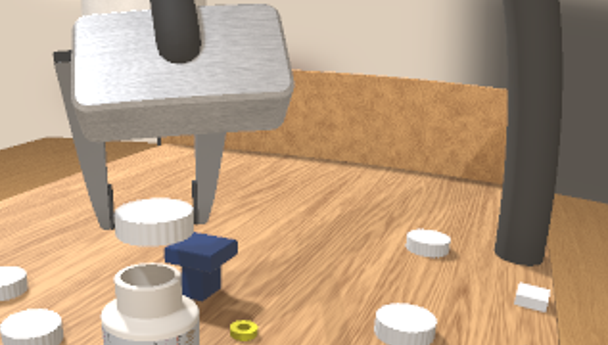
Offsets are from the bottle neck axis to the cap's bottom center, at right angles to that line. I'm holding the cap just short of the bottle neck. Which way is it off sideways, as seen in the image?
Right.

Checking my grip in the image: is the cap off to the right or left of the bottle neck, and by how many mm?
Right, 5 mm

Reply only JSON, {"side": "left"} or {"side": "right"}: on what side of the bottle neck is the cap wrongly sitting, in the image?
{"side": "right"}
